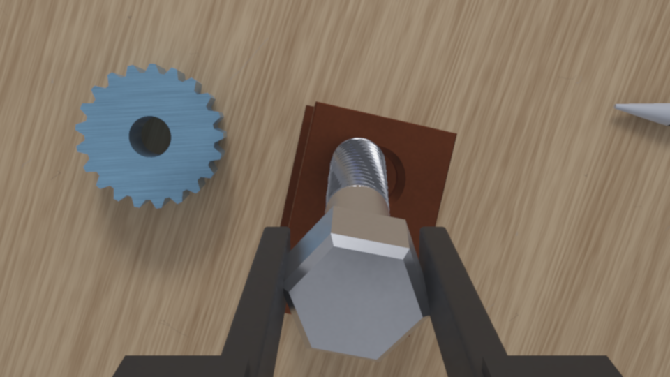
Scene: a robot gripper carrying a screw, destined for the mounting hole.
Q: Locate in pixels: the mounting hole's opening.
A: (372, 178)
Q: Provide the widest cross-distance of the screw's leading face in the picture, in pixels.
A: 49
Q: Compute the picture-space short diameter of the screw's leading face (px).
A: 46
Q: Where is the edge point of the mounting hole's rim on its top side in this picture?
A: (372, 151)
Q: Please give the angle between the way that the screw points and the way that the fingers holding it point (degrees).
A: 7
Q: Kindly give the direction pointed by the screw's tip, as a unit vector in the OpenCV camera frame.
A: [0.03, -0.37, 0.93]
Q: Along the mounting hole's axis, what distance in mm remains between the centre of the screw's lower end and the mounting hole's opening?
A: Can't tell exactly from nearly end-on: roughly 0 to 8 mm. A look from the side would settle it.
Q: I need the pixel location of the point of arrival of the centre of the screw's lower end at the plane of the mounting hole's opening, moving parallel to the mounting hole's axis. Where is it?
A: (355, 161)
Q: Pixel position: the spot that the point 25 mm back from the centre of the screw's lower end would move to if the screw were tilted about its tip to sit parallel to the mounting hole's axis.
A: (371, 168)
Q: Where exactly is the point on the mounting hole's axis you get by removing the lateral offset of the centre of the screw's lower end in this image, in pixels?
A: (375, 180)
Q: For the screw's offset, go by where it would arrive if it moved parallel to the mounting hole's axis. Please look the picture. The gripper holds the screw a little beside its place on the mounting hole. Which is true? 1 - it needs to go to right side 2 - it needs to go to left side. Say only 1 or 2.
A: 1
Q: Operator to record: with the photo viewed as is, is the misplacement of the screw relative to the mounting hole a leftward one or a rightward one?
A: Leftward
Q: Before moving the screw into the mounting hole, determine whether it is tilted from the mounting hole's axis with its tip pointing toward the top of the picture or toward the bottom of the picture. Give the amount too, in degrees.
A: 15° up
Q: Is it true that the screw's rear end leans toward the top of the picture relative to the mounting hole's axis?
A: No
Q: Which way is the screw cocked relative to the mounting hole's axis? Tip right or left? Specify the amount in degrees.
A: 8° right
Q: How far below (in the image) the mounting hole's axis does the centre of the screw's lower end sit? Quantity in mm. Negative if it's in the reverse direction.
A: -5.3
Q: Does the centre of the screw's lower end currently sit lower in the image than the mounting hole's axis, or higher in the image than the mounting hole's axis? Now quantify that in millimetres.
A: 5.3 mm higher
